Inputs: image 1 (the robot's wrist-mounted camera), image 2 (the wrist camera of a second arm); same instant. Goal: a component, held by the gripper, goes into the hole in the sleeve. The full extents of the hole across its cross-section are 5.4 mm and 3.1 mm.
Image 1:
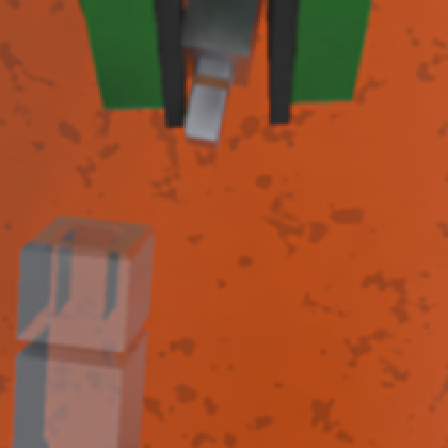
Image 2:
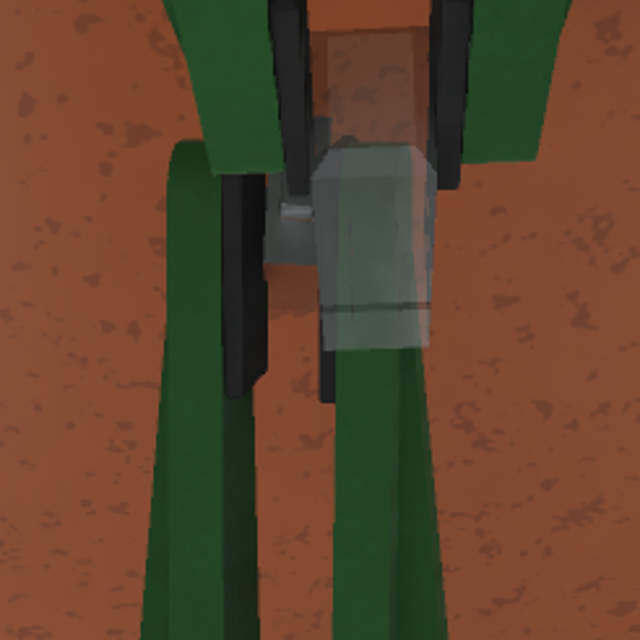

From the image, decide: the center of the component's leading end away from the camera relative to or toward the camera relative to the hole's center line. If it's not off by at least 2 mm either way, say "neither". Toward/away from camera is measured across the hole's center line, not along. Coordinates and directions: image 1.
Away
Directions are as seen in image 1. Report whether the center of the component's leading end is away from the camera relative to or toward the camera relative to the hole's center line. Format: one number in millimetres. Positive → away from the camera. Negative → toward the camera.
10.3
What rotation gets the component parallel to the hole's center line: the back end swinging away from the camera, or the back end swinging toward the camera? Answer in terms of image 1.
Toward
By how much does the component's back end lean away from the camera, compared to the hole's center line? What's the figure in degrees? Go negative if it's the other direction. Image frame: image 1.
17
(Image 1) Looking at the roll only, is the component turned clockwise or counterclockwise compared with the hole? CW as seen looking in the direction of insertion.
Counterclockwise
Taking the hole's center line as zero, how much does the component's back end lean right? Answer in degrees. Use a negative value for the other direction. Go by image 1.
6
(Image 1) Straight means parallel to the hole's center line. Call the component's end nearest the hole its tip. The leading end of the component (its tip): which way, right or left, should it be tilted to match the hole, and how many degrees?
Right, 6°
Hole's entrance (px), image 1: (90, 233)
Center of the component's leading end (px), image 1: (201, 142)
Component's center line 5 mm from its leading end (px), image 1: (214, 69)
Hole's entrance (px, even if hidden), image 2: (374, 288)
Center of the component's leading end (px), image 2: (298, 175)
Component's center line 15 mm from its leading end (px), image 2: (295, 215)
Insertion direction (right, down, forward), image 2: [-0.07, -0.27, -0.96]
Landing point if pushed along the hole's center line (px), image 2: (295, 141)
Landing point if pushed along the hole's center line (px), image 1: (195, 208)
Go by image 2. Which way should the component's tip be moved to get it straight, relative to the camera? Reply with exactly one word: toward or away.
away
